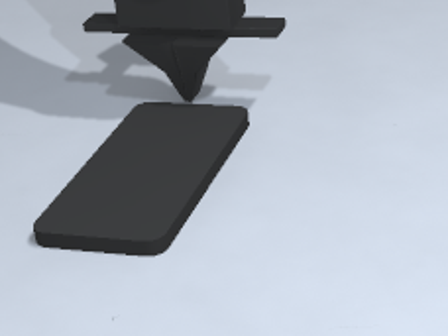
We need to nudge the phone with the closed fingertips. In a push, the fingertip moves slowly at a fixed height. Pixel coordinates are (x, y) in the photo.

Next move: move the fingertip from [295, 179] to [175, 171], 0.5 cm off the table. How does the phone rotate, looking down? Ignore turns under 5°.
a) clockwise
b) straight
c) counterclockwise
b

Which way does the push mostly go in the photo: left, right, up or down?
left
